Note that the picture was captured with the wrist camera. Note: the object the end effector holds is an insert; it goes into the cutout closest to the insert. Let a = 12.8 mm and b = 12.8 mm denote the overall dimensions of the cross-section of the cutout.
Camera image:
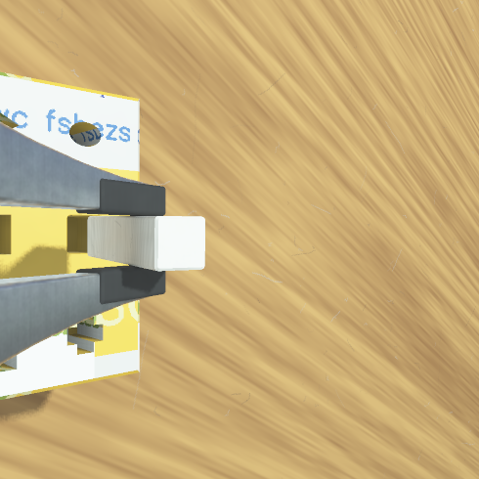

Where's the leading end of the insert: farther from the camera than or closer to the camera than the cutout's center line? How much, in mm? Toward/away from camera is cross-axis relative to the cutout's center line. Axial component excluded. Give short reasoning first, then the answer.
Leading end at (107, 236), cutout at (85, 234)
Gap along the axis ≈ 23.3 mm
Pushed straight in, it lands at (73, 236)
Its miss has a component of 12.6 px closer to the camera
Scale that way ≈ 2.87 px/mm
Offset = 12.6 / 2.87 = 4.4 mm
Final answer: 4.4 mm closer
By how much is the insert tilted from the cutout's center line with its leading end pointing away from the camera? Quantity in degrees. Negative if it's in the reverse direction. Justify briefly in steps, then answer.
Leading end at (107, 236)
50 mm back along its center line: (172, 242)
If it were straight, that would be at (209, 236)
The difference has a component of 34.3 px closer to the camera
At about 3.46 px/mm, that's 34.3 / 3.46 = 9.9 mm
Its back end leans asin(9.9 / 50) = 11° that way, so its leading end points farther from the camera
Final answer: 11
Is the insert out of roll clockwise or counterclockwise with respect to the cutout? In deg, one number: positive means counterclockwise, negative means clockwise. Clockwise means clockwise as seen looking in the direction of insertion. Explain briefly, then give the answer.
Across its leading end, its midline runs from (107, 254) to (107, 218)
Matched to the cutout, that would run from (107, 254) to (107, 218)
So it's rolled about 0°
Final answer: 0
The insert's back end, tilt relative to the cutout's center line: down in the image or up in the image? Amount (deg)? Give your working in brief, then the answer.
Leading end at (107, 236)
50 mm back along its center line: (172, 242)
If it were straight, that would be at (209, 236)
The difference has a component of 5.6 px down in the image
At about 4.21 px/mm, that's 5.6 / 4.21 = 1.3 mm
Its back end leans asin(1.3 / 50) = 1° that way, so its leading end points up in the image
Final answer: 1 deg down
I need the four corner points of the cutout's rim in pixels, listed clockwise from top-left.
(67, 215), (103, 216), (103, 252), (67, 253)
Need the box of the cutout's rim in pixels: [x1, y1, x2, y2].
[67, 215, 103, 253]
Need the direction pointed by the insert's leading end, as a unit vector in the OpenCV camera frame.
[-0.57, -0.03, 0.82]
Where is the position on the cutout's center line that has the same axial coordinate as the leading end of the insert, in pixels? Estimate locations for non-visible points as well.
(120, 234)
